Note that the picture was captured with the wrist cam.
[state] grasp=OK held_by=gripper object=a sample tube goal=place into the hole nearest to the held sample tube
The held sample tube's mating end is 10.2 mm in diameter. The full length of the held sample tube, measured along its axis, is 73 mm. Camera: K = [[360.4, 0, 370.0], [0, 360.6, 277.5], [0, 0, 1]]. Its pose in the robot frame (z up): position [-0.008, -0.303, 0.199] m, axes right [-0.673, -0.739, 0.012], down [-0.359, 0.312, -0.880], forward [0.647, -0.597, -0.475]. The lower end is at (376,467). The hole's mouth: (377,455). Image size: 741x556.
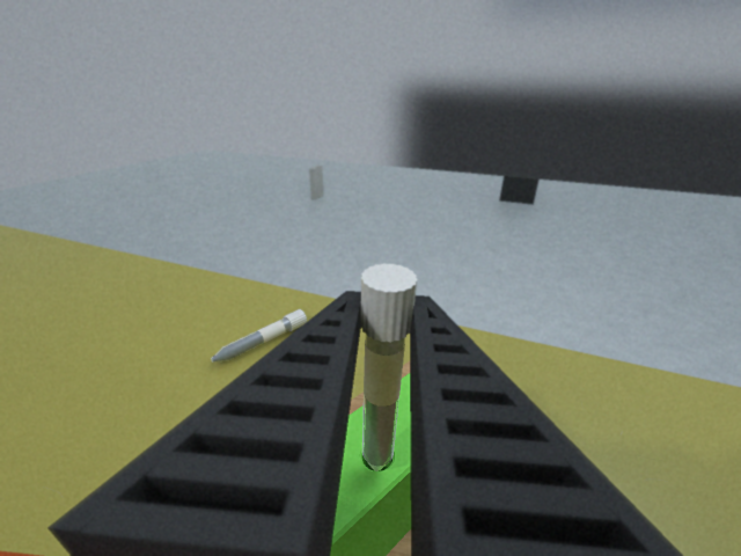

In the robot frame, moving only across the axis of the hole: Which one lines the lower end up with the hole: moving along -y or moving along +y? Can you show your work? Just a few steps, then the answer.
Move right ≈ 0.1 mm, along [-0.71, -0.71, 0.00]
Move to the far side ≈ 5.6 mm, along [0.71, -0.71, 0.00]
y: 0.1 × -0.71 + 5.6 × -0.71 = -4.0 mm
Answer: -y

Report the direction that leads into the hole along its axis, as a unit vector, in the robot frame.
[0.00, 0.00, -1.00]

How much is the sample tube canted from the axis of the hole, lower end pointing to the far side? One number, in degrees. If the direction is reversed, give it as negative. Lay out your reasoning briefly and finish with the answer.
Lower end at (376,467)
50 mm back along its center line: (384,353)
If it were straight, that would be at (380,349)
The difference has a component of 4.7 px to the near side
At about 2.49 px/mm, that's 4.7 / 2.49 = 1.9 mm
Its top leans asin(1.9 / 50) = 2° that way, so its lower end points to the far side
Answer: +2

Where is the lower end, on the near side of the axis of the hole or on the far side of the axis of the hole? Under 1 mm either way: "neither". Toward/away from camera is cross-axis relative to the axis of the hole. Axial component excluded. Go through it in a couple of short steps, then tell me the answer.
Lower end at (376,467), hole at (377,455)
Gap along the axis ≈ 1.4 mm
Pushed straight in, it lands at (376,470)
Its miss has a component of 15.2 px to the near side
Scale that way ≈ 2.73 px/mm
Offset = 15.2 / 2.73 = 5.6 mm
Answer: Near side

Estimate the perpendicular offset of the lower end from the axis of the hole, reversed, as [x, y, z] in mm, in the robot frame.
[3.9, -4.0, 0.0]

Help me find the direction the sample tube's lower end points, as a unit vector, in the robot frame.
[0.04, -0.01, -1.00]

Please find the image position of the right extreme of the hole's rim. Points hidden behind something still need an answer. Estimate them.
(392,455)

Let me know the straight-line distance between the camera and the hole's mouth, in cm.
13.9 cm

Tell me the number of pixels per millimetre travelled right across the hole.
2.9

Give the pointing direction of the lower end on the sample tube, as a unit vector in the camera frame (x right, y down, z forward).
[-0.03, 0.86, 0.51]
